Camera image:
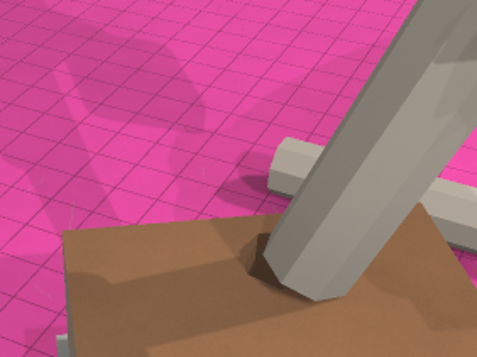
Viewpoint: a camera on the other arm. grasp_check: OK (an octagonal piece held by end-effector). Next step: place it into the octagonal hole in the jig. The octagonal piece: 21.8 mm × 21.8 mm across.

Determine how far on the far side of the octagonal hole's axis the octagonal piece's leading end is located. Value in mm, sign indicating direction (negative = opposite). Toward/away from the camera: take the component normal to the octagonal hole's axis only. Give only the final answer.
-6.1
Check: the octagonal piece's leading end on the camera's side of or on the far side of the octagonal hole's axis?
Camera's side
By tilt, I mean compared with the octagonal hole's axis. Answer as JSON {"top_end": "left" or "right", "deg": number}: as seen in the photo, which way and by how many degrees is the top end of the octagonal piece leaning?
{"top_end": "right", "deg": 19.1}
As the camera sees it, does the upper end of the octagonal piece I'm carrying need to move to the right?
No
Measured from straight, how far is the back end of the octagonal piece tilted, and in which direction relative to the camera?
4.0°, toward the camera
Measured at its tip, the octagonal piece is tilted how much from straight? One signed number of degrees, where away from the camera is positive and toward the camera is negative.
+4.0°
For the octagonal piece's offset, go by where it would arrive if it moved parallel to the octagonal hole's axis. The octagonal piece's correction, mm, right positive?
-5.2 mm
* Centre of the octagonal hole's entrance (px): (286, 258)
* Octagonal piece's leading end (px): (307, 263)
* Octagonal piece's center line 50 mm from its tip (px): (417, 106)
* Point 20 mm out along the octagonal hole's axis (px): (296, 193)
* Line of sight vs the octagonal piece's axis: 50.6 degrees
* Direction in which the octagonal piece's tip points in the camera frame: [-0.28, 0.63, 0.73]
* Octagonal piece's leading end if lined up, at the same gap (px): (288, 245)
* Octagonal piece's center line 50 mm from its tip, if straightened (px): (338, 77)
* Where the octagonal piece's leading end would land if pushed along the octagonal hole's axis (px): (305, 277)
